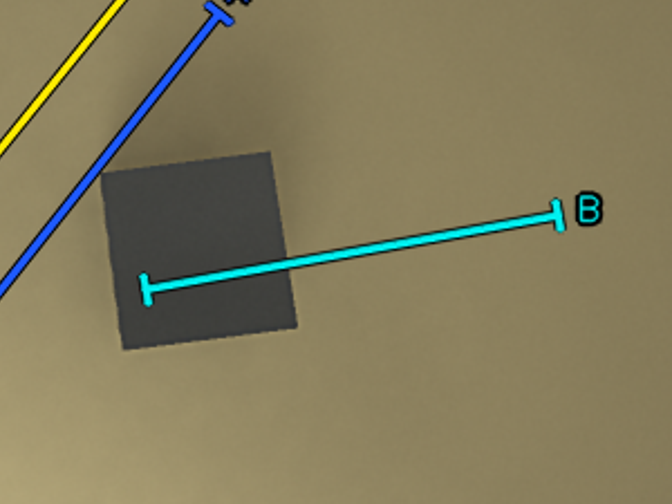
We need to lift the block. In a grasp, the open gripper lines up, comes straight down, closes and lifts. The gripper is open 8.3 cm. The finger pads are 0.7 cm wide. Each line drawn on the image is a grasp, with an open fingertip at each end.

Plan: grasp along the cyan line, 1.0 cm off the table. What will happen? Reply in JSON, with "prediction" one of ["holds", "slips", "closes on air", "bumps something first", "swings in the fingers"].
{"prediction": "bumps something first"}
